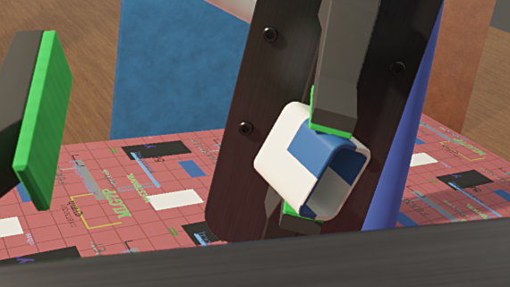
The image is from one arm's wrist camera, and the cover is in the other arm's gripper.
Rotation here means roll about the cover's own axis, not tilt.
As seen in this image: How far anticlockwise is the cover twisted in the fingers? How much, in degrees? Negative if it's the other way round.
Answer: -18.2

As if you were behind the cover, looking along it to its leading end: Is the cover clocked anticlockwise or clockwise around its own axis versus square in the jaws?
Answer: anticlockwise

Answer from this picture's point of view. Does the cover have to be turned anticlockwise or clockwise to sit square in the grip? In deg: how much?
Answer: 18.2 deg anticlockwise

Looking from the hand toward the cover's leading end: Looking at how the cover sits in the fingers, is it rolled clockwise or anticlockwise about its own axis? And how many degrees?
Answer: 18.2 deg anticlockwise
